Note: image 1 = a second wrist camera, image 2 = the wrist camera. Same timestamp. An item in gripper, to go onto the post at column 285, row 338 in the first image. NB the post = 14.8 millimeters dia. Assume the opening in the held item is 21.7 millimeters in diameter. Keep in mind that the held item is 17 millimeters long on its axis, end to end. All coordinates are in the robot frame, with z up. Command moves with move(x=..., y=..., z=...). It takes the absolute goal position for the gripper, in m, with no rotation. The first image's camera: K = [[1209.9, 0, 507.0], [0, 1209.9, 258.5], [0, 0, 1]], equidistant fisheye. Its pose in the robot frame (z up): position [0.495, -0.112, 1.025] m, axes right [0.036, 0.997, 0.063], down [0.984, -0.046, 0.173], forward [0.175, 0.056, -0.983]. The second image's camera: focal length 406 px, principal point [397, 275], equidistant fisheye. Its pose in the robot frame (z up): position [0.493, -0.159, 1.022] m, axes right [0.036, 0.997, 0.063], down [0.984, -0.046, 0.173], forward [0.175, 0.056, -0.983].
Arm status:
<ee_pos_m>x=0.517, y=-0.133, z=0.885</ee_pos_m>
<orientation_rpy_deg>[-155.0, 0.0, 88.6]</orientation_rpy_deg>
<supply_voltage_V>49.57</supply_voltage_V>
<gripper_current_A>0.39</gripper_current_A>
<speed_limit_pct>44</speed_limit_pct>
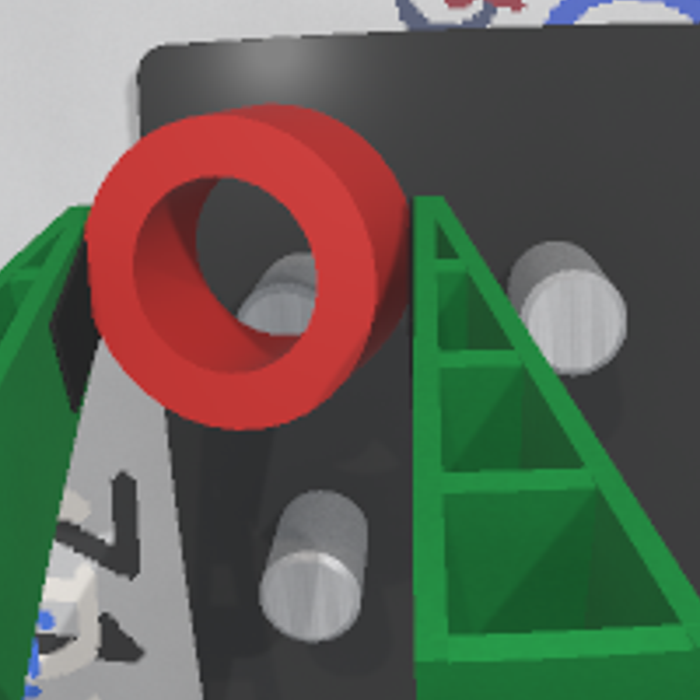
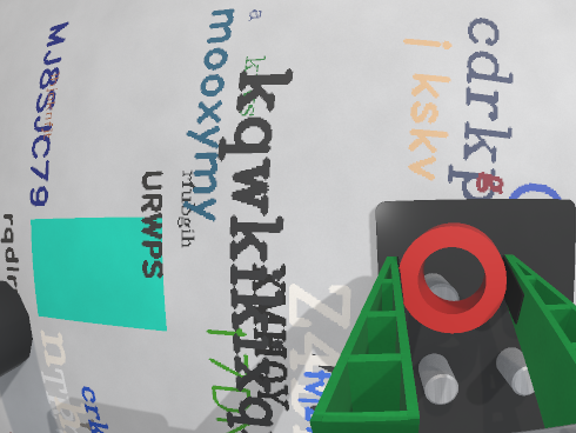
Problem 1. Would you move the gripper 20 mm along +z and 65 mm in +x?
move(x=0.582, y=-0.133, z=0.905)
